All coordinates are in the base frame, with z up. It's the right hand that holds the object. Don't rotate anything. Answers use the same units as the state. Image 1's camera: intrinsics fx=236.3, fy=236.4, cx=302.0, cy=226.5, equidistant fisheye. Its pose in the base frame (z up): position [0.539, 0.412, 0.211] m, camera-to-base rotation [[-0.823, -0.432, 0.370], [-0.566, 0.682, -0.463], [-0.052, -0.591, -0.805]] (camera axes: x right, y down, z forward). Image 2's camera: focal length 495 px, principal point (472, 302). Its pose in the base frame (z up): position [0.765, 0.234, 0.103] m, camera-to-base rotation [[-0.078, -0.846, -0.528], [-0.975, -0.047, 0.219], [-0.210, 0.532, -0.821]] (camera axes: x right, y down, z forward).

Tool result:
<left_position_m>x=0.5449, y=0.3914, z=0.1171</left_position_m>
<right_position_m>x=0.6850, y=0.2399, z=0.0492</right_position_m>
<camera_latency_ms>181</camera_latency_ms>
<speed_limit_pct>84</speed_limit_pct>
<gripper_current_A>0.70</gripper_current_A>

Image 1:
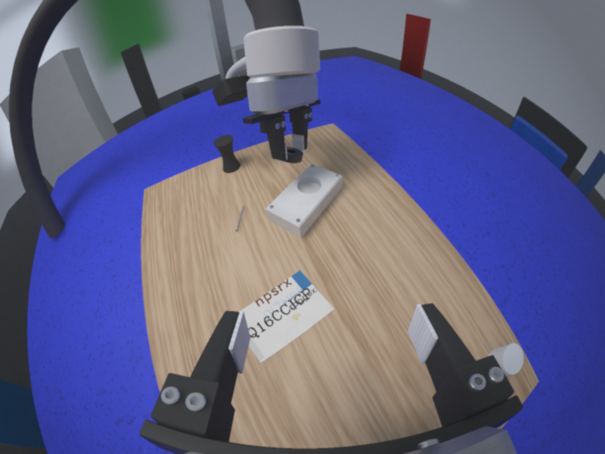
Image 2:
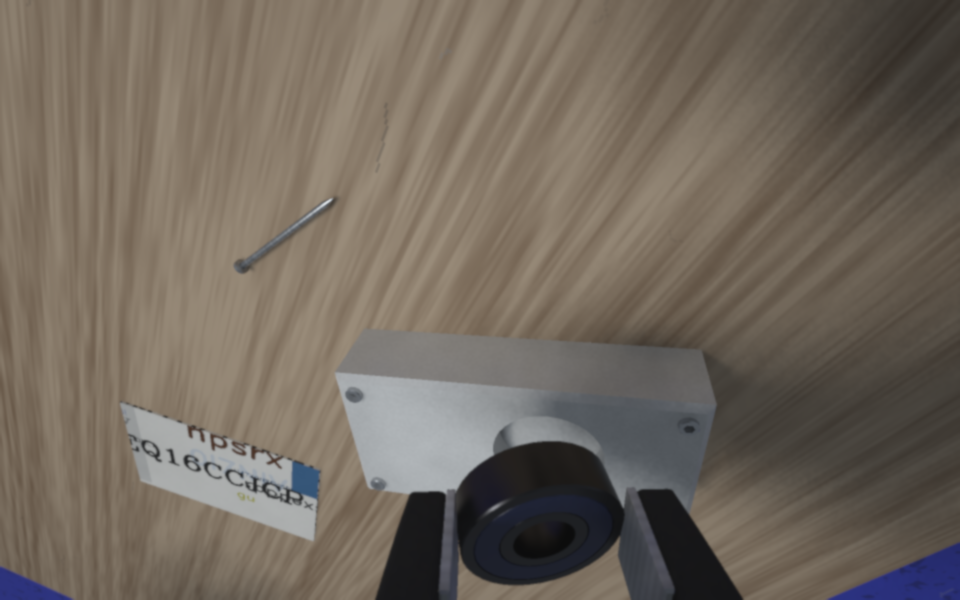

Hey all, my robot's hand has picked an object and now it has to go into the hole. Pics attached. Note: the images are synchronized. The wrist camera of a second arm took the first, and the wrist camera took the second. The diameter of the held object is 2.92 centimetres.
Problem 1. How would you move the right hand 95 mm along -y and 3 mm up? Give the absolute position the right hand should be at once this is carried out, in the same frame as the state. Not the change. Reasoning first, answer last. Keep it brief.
Now at x=0.6850, y=0.2399, z=0.0492
Move by x=0.0000, y=-0.0950, z=0.0030
x: 0.6850 + 0.0000 = 0.6850
y: 0.2399 - 0.0950 = 0.1449
z: 0.0492 + 0.0030 = 0.0522
Final answer: x=0.6850, y=0.1449, z=0.0522

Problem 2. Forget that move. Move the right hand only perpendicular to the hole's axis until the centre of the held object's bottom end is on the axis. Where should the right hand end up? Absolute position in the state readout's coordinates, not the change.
x=0.6592, y=0.2394, z=0.0492
